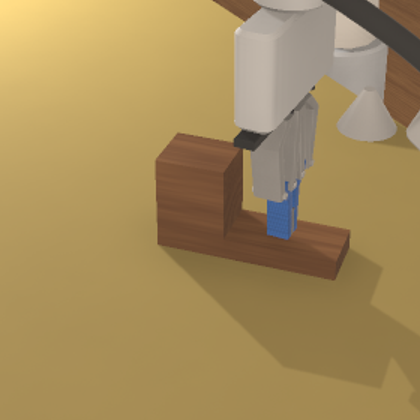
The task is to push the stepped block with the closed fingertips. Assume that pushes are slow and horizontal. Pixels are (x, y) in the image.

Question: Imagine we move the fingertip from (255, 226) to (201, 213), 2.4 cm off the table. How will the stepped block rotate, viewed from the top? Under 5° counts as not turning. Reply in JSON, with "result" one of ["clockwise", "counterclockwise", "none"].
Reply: {"result": "clockwise"}
